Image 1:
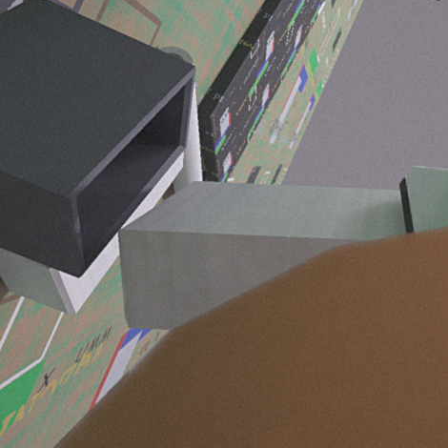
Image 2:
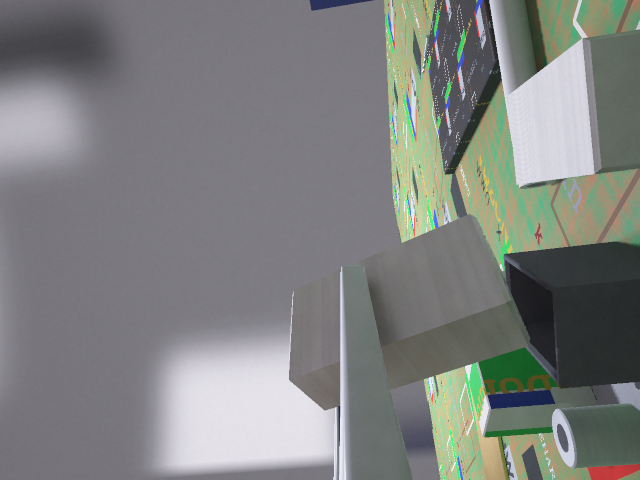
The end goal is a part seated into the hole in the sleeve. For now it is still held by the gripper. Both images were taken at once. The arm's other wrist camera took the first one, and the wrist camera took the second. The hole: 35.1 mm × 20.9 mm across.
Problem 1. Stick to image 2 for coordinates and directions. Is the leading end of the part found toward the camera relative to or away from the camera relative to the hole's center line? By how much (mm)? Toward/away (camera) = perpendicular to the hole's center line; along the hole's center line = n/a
10.7 mm toward

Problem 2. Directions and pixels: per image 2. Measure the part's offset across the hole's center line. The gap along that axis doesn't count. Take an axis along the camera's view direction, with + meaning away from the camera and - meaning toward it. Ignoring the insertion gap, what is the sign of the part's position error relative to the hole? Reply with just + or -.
-

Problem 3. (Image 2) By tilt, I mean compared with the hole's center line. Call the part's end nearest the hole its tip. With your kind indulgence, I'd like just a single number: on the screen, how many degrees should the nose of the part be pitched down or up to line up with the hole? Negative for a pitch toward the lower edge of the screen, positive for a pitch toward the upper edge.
-14°

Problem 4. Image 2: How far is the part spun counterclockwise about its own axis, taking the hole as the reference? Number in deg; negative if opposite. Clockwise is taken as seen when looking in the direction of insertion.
-31

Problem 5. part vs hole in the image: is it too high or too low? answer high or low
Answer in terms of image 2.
high

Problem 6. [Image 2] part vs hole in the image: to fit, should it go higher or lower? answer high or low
low

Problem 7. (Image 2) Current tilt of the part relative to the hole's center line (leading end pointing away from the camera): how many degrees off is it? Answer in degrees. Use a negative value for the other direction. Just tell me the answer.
-17

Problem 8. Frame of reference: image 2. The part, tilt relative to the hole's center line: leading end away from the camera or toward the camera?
toward

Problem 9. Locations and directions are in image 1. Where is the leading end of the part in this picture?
(160, 244)

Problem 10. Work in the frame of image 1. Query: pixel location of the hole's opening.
(142, 166)

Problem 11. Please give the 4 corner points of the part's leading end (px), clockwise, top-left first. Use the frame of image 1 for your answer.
(117, 233), (187, 186), (190, 252), (124, 318)

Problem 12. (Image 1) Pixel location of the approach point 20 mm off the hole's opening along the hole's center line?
(235, 206)

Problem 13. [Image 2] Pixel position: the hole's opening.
(527, 312)

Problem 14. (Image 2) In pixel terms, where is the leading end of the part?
(501, 274)

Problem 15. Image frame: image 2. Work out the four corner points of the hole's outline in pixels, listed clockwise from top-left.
(505, 263), (550, 294), (555, 374), (510, 325)

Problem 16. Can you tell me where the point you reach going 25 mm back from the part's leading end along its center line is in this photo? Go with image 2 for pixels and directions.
(415, 306)

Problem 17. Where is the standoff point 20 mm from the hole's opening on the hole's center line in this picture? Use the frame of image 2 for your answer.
(456, 319)

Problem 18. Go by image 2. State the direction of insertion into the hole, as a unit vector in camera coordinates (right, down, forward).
[0.99, -0.12, -0.10]

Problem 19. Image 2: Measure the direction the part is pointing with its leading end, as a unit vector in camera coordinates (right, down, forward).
[0.86, -0.40, -0.33]

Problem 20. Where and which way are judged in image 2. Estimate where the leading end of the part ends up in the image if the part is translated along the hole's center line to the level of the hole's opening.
(533, 270)

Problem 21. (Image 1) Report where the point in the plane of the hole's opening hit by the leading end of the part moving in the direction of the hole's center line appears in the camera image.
(123, 229)
